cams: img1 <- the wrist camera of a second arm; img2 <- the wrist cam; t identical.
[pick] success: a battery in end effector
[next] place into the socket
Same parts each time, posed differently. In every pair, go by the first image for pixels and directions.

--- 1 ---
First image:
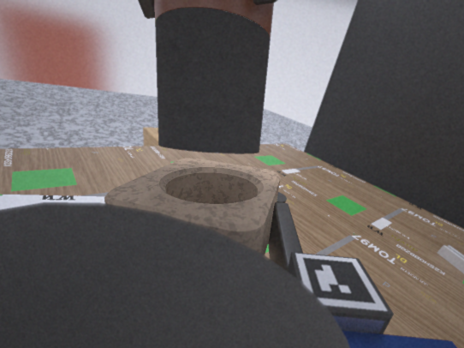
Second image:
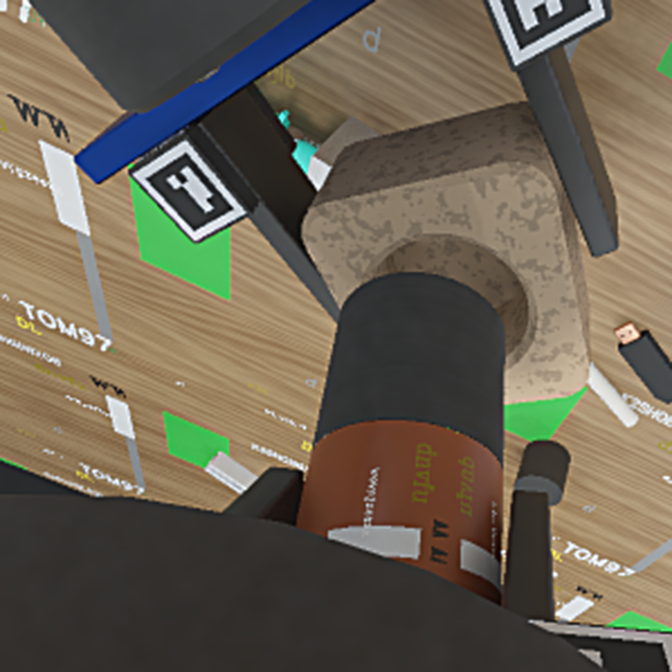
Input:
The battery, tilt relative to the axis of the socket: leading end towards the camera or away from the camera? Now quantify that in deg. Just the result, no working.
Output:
8° towards
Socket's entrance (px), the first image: (213, 181)

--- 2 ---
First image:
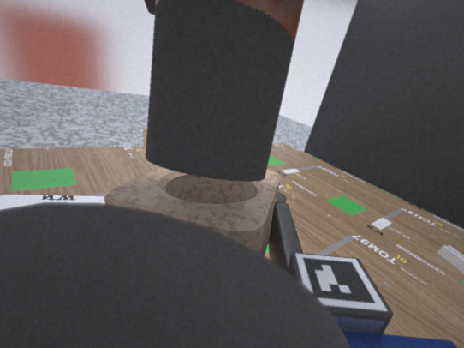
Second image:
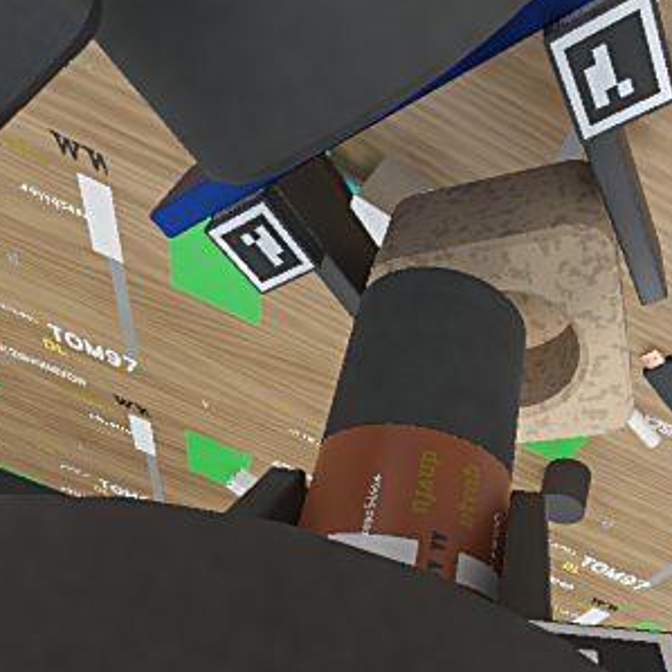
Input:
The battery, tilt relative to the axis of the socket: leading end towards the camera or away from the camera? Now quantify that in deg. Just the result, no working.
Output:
8° towards
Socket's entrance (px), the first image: (213, 181)

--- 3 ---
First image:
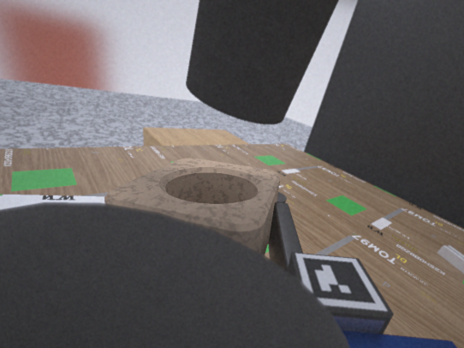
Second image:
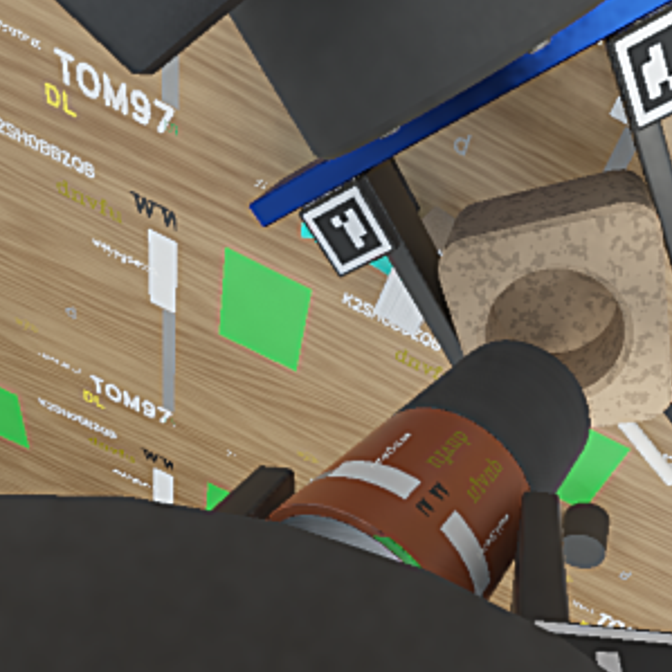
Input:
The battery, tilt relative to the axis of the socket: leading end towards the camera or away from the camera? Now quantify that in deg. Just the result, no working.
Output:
16° away
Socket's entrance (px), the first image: (213, 181)

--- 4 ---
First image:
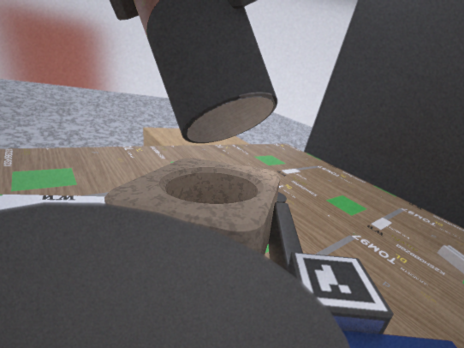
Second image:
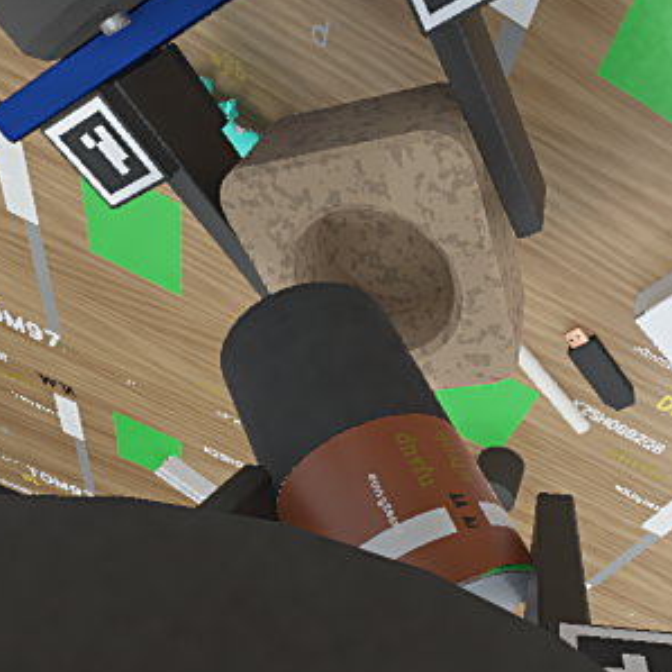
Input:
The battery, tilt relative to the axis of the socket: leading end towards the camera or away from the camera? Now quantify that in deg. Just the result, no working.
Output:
28° towards
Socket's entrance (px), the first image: (213, 181)

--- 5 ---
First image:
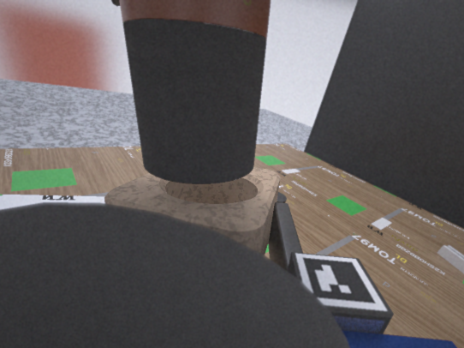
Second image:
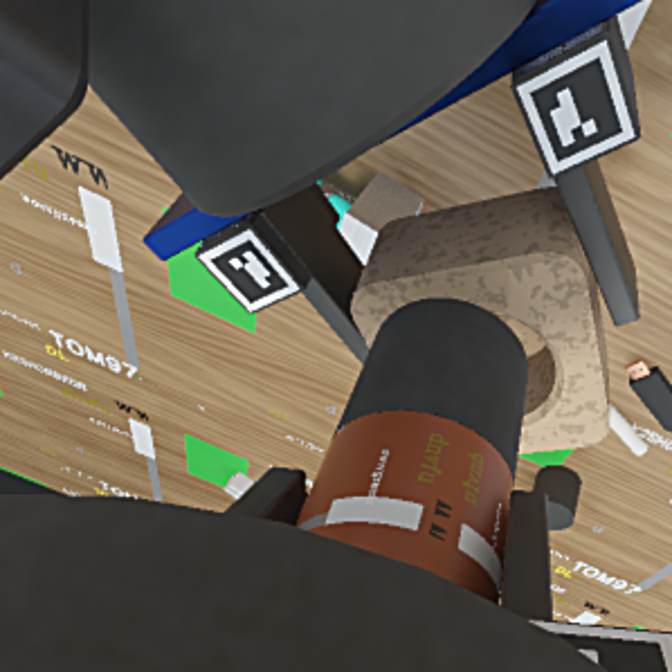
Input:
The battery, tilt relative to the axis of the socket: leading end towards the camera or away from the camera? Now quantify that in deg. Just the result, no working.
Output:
4° away
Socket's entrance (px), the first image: (213, 181)
